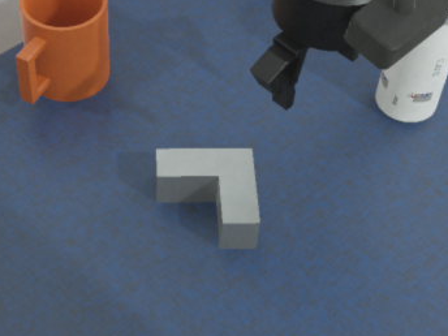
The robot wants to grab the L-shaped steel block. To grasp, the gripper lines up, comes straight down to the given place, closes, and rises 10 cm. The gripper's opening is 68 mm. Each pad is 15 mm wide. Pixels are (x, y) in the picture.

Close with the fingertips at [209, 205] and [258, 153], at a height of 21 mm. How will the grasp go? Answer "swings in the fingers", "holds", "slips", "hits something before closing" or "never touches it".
holds
